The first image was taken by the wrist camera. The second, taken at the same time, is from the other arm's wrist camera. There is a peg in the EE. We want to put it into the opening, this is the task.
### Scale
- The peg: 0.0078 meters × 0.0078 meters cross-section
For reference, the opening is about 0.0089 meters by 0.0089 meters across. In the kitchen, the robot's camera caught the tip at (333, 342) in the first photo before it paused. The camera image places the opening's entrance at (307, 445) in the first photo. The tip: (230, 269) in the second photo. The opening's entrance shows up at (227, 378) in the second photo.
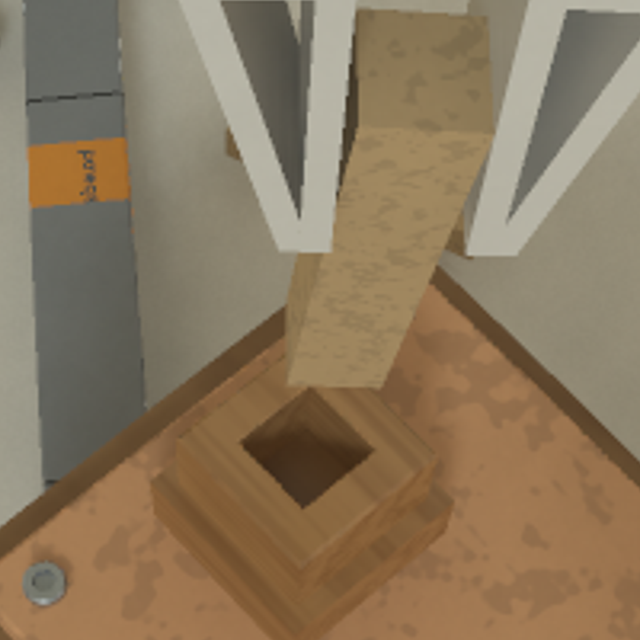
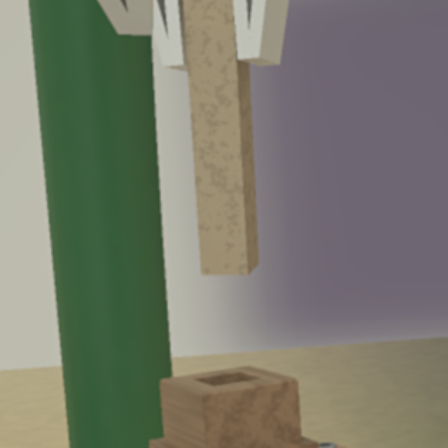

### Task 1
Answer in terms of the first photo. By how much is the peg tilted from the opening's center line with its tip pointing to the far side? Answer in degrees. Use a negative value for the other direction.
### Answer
8
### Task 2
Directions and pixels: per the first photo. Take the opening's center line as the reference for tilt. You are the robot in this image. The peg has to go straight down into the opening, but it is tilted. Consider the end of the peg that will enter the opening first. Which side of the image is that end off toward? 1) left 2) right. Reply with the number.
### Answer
1
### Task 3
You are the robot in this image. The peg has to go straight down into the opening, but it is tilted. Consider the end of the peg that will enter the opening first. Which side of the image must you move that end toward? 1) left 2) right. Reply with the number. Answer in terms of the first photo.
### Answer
2
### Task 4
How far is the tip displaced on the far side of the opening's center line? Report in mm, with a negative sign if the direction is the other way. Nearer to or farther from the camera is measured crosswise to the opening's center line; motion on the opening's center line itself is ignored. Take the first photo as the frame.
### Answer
1.4
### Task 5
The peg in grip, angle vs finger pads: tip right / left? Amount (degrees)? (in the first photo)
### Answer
3° left
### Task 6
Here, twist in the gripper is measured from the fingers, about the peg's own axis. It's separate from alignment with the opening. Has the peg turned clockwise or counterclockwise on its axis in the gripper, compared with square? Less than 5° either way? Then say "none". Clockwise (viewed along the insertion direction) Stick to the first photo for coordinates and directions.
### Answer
none
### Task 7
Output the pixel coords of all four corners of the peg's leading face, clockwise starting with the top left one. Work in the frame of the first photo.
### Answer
(287, 296), (380, 300), (381, 388), (286, 385)
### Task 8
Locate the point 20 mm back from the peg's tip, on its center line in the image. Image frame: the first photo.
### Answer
(364, 250)
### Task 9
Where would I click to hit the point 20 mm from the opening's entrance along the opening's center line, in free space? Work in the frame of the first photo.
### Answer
(316, 343)
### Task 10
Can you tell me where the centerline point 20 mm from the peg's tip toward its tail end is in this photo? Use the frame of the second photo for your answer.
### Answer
(223, 147)
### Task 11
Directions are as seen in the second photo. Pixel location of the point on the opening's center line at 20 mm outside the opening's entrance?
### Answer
(218, 257)
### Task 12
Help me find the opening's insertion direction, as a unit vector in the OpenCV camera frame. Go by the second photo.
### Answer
[0.07, 0.99, 0.13]
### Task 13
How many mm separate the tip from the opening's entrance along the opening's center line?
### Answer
17.9 mm
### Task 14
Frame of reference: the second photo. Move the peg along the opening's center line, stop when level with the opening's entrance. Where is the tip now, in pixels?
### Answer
(238, 376)
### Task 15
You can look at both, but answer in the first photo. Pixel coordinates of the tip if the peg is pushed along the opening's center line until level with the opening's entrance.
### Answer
(323, 432)
